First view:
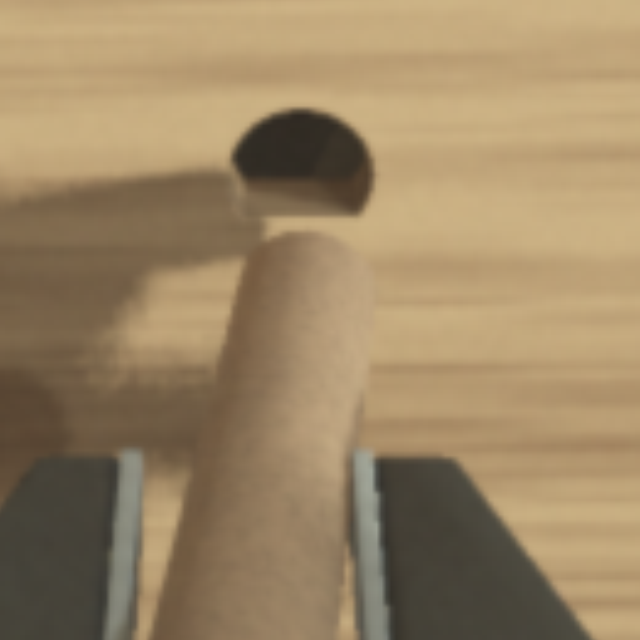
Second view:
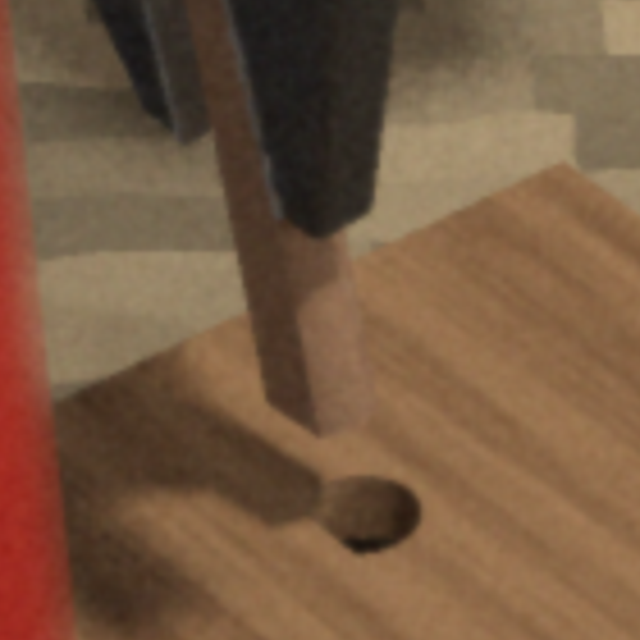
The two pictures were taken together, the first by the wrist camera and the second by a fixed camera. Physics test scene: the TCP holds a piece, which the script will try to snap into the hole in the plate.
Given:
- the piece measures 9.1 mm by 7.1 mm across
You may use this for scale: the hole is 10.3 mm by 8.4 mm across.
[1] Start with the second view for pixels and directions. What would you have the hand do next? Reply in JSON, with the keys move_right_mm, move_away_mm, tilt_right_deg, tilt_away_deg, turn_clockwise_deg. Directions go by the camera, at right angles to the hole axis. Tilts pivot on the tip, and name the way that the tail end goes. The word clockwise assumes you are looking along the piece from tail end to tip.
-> {"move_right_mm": 2.2, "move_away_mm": 1.6, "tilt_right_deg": 5, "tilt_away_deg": -5, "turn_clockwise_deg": -1}
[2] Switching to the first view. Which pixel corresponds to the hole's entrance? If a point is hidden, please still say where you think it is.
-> (300, 177)
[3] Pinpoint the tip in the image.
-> (307, 292)
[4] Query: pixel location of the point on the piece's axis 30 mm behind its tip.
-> (255, 577)
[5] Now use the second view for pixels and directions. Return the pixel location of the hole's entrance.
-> (357, 513)
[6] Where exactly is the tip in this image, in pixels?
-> (320, 408)
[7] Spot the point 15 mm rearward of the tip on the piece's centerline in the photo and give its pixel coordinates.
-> (288, 244)
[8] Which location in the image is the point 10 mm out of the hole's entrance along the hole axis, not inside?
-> (348, 415)
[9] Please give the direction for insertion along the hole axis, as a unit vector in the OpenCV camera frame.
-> [-0.04, 0.70, 0.71]
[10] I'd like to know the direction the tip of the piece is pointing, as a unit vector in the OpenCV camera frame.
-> [0.06, 0.75, 0.66]
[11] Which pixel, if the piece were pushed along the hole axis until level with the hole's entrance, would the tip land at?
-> (331, 528)
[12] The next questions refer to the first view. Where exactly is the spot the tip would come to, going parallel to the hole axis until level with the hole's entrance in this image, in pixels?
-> (302, 211)
